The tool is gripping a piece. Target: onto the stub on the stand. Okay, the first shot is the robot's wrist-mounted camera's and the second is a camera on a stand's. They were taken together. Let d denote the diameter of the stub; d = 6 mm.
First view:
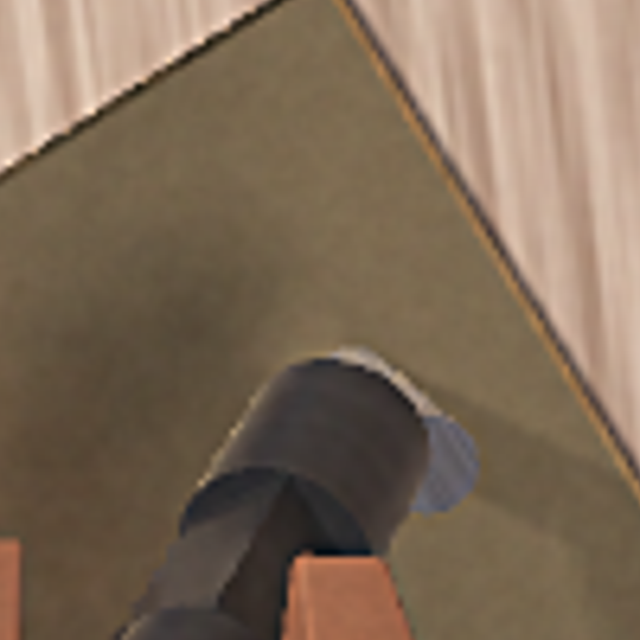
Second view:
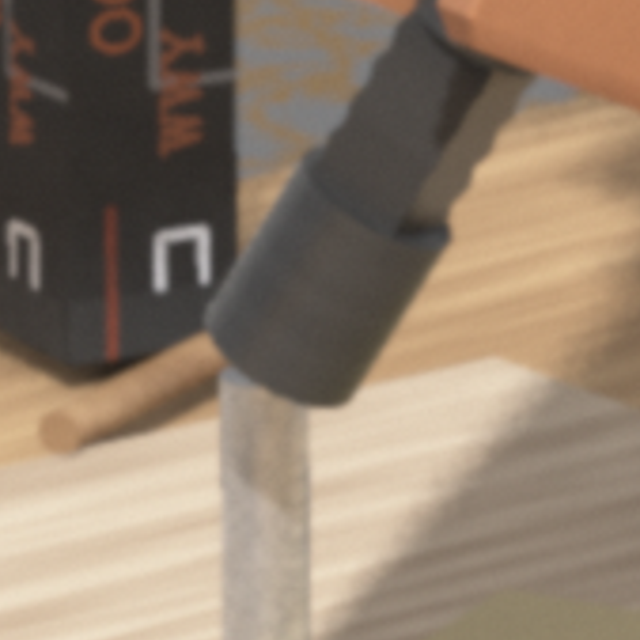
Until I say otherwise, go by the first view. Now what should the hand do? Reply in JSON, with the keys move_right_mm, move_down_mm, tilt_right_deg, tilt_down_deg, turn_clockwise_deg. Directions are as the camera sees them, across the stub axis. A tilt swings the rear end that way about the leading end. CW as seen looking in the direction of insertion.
{"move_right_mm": 5.9, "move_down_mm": 2.0, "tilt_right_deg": 21, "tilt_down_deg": -21, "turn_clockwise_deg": 0}
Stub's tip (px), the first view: [429, 465]
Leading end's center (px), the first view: [339, 440]
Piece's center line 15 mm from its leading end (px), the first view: [267, 567]
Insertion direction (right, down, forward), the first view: [0.02, -0.17, 0.99]
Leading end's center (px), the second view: [277, 359]
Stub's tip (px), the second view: [264, 374]
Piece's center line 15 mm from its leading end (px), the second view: [388, 180]
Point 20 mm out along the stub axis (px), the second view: [263, 89]
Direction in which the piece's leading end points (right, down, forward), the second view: [-0.52, 0.81, 0.26]
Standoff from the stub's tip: 2.9 mm
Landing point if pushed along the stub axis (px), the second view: [278, 401]
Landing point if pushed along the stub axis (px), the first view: [334, 433]
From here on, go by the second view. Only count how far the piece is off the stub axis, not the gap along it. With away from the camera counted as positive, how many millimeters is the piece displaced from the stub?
-6.1 mm
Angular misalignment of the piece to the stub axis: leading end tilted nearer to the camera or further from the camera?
Further
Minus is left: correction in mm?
-0.9 mm
